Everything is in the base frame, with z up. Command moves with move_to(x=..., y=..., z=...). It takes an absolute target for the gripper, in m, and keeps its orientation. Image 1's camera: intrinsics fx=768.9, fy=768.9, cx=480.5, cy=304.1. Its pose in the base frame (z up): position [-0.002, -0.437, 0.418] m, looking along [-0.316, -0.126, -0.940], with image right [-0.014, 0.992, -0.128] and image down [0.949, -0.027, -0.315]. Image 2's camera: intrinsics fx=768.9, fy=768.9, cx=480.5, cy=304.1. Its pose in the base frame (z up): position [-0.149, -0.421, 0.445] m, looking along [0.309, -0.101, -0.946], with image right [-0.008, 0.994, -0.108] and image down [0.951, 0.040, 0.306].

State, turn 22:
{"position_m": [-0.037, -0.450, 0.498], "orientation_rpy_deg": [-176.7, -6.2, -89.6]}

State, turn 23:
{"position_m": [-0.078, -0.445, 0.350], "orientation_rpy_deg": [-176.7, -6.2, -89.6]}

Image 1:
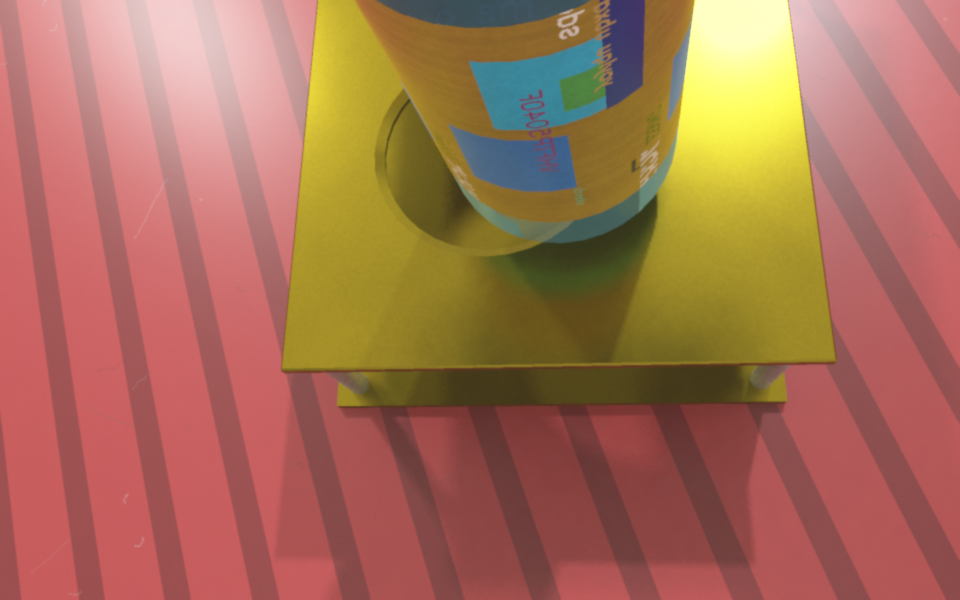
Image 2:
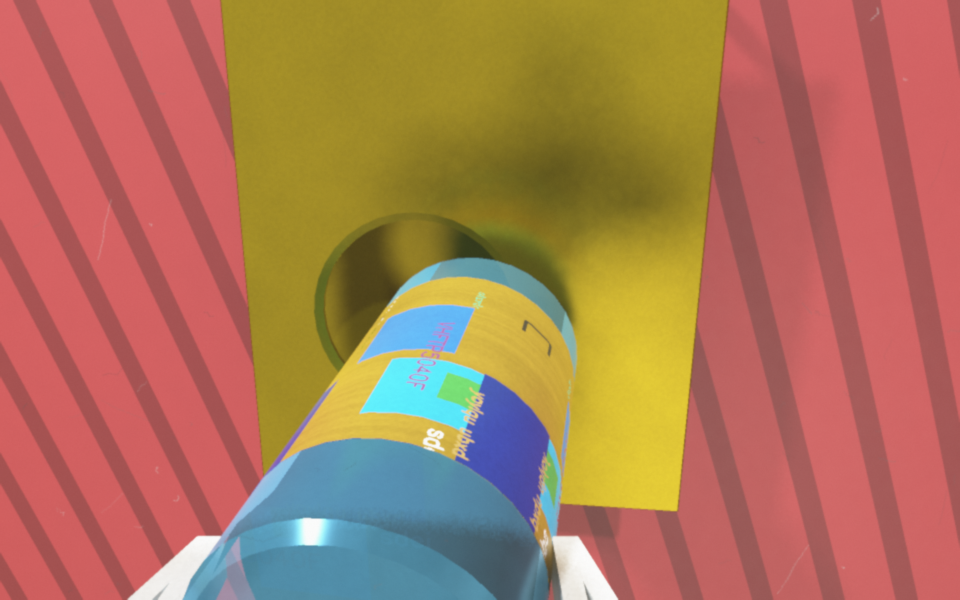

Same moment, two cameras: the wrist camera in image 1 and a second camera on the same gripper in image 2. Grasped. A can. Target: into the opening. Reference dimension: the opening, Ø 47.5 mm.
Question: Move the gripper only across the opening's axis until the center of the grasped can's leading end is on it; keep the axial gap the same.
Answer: move_to(x=-0.082, y=-0.461, z=0.350)

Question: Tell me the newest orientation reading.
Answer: [-176.7, -6.2, -89.6]

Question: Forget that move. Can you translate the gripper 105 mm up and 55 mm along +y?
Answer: move_to(x=-0.078, y=-0.390, z=0.455)

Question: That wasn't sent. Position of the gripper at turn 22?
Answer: [-0.037, -0.450, 0.498]

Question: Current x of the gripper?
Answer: -0.078
